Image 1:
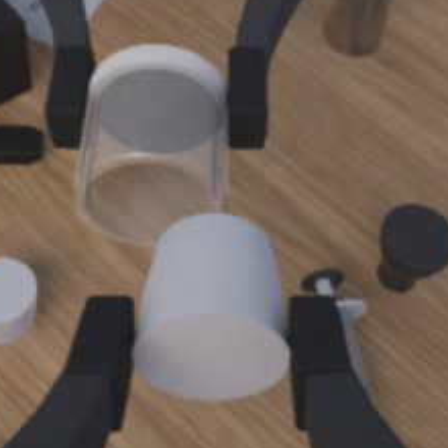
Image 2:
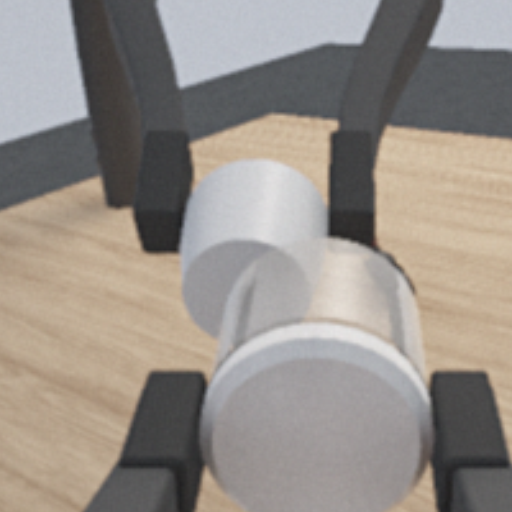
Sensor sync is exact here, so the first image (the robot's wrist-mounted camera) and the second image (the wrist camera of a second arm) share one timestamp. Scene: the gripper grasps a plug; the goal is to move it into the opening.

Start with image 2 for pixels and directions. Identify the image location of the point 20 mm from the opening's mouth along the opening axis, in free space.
[324, 270]

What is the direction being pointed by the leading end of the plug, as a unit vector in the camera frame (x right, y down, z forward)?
[0.00, 0.50, -0.87]

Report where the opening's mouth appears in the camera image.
[321, 325]

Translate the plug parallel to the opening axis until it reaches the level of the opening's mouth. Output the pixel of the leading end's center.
[240, 326]

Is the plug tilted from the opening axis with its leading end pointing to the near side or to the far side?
Far side

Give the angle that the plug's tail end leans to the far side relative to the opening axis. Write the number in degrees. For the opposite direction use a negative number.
-5.7

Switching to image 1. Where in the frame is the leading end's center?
[214, 251]

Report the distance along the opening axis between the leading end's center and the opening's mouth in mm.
11.2 mm

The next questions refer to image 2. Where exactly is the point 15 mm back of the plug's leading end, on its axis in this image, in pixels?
[253, 249]

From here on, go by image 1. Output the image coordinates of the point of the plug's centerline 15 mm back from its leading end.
[212, 314]

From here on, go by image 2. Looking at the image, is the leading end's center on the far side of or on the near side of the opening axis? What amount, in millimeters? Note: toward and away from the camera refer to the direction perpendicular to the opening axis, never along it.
1.9 mm to the far side

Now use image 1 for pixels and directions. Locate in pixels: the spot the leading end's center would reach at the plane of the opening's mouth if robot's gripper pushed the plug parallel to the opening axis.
[215, 205]

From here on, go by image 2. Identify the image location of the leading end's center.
[246, 294]

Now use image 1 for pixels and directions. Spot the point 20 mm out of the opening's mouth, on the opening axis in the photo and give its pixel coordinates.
[143, 289]

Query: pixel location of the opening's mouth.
[150, 205]
